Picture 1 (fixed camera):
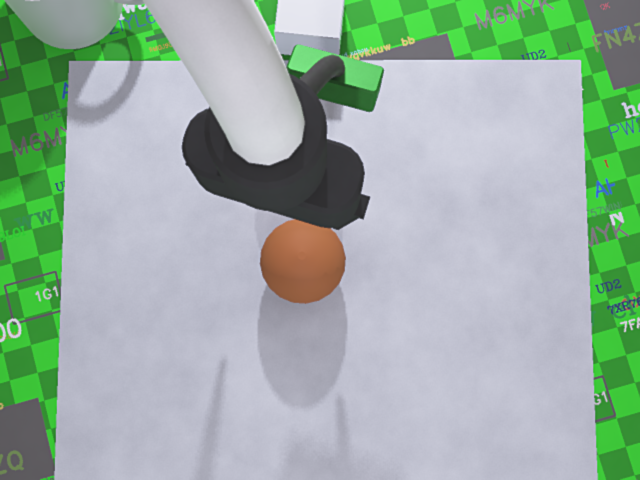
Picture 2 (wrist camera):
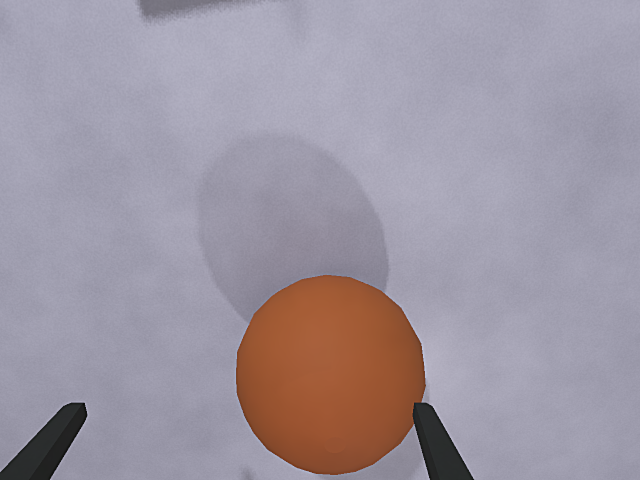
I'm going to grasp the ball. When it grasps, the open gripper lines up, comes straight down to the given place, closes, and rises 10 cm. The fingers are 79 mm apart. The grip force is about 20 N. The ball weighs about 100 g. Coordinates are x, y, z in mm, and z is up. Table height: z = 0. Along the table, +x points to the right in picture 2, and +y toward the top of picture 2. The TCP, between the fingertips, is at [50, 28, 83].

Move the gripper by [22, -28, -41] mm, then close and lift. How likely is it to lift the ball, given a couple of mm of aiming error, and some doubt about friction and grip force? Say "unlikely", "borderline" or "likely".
likely
